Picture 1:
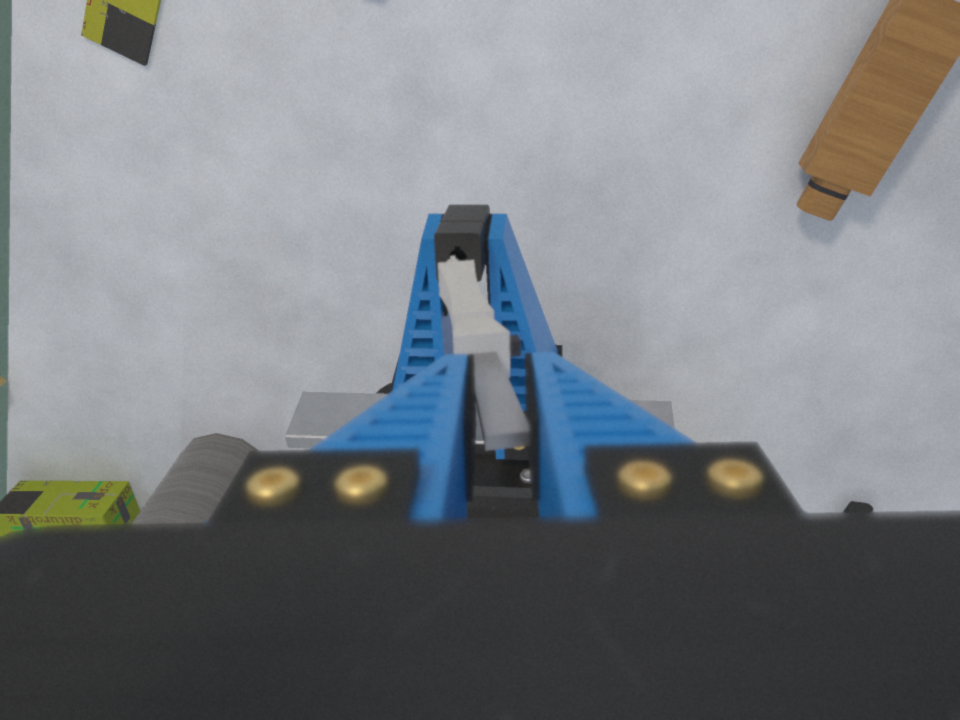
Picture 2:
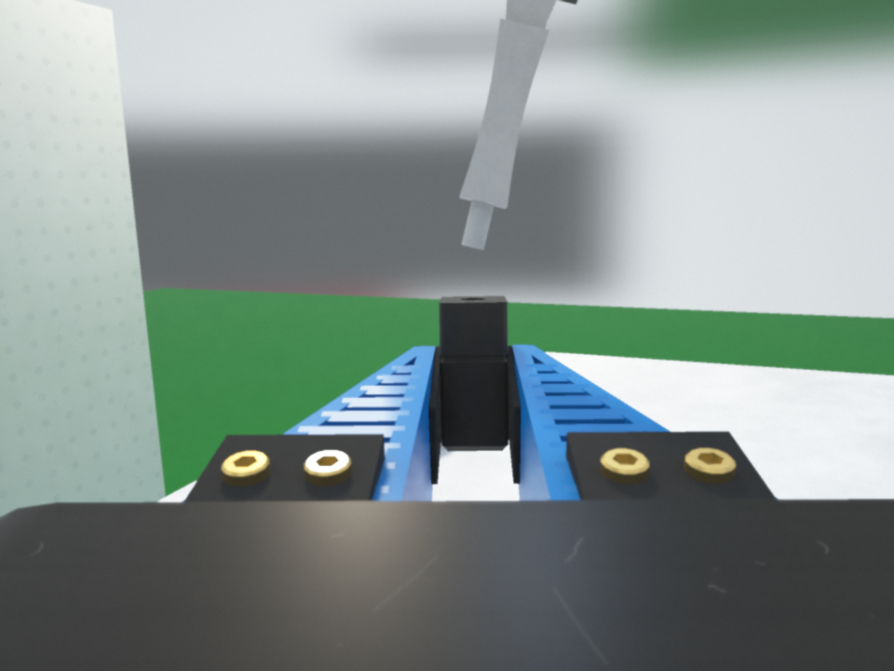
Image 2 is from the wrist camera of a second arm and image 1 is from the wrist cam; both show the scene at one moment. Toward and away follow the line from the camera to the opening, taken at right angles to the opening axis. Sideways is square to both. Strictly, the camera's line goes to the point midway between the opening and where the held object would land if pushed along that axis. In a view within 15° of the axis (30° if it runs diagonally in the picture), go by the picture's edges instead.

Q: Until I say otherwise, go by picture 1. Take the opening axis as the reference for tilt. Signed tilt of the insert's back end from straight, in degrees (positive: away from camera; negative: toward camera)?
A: -5°
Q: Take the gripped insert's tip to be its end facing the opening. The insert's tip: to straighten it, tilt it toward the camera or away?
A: Toward, by 5°.
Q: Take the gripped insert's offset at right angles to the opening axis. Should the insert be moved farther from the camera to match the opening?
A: Yes
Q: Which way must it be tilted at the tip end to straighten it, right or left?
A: right
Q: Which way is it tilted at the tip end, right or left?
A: left
